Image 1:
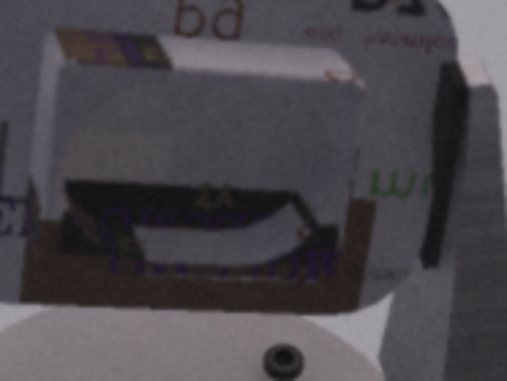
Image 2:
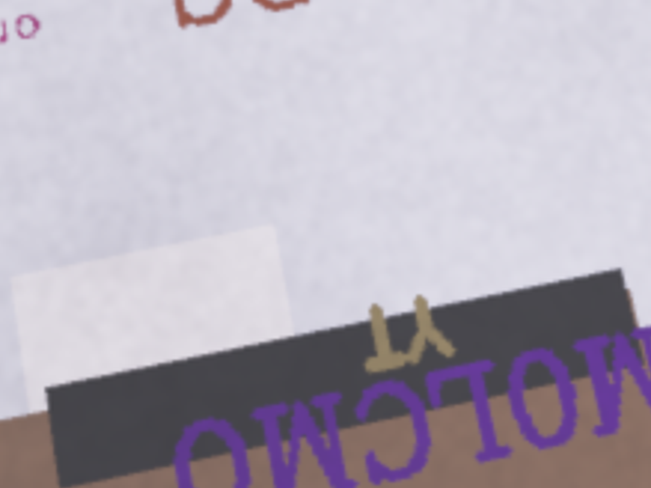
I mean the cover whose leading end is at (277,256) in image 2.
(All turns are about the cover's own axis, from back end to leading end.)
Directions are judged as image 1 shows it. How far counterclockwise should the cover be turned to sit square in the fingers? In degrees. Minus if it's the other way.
11
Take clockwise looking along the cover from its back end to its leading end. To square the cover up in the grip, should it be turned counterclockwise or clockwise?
clockwise
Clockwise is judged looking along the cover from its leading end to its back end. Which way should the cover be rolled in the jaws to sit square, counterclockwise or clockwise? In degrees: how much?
counterclockwise, 11°
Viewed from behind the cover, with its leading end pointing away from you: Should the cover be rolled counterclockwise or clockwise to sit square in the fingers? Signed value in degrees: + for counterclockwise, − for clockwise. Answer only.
-11
